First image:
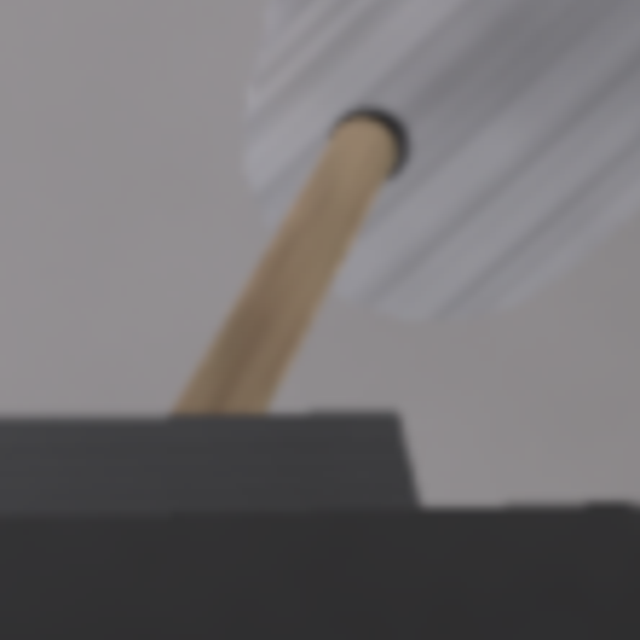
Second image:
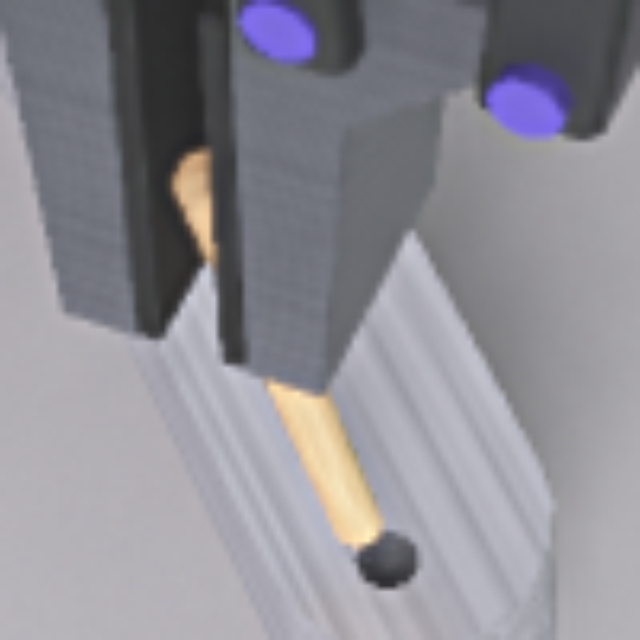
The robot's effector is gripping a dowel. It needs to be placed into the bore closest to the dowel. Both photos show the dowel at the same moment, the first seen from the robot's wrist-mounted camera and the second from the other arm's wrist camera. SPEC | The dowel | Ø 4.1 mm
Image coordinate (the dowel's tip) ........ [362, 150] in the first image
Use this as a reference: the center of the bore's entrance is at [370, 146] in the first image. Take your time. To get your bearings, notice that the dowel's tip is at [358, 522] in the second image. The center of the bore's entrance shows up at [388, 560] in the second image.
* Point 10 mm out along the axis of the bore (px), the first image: [363, 210]
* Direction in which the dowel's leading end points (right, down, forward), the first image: [0.29, -0.35, 0.89]
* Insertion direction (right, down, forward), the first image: [0.13, -0.38, 0.92]
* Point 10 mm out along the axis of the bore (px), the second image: [380, 505]
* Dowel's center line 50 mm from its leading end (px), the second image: [252, 286]
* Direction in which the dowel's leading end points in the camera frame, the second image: [0.08, 0.35, 0.93]
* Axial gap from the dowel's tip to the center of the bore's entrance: 6 mm
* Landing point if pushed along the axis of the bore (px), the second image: [363, 555]
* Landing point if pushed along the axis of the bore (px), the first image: [366, 114]

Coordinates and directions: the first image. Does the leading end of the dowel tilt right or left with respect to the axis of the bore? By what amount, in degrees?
Right, 9°

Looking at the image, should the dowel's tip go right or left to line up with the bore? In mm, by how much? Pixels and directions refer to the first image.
0 mm

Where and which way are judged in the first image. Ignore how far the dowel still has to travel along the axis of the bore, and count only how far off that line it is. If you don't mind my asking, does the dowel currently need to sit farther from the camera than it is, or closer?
farther

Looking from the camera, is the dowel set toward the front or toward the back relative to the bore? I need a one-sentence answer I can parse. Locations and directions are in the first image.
It is set toward the front.

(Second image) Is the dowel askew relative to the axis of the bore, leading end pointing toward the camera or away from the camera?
Away

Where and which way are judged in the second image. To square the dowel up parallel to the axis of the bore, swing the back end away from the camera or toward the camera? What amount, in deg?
Away, 7°
